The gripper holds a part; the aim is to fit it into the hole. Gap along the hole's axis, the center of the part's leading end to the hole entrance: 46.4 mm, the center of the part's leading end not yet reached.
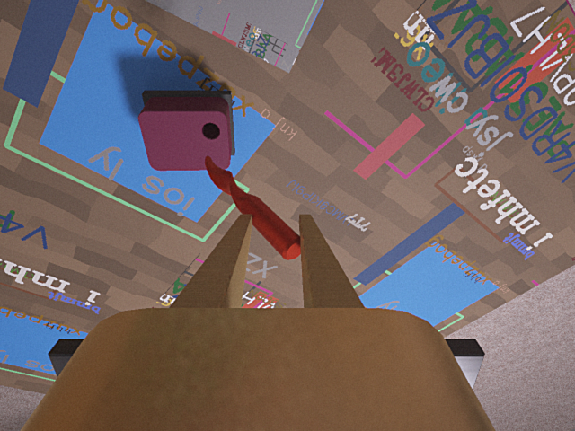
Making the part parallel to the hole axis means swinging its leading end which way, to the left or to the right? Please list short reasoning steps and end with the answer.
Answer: Leading end at (209, 164)
50 mm back along its center line: (249, 204)
If it were straight, that would be at (200, 215)
The difference has a component of 46.8 px to the right
At about 1.96 px/mm, that's 46.8 / 1.96 = 23.9 mm
Its rear end leans asin(23.9 / 50) = 29° that way, so its leading end points to the left
So: Right
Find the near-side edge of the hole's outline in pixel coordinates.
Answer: (212, 123)
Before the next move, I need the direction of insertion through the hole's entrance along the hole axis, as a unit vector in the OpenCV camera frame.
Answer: [-0.08, -0.63, 0.77]
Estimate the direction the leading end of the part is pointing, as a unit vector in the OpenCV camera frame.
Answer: [-0.56, -0.53, 0.64]
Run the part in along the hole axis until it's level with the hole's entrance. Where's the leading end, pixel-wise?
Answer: (215, 131)
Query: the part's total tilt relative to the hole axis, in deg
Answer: 30 degrees
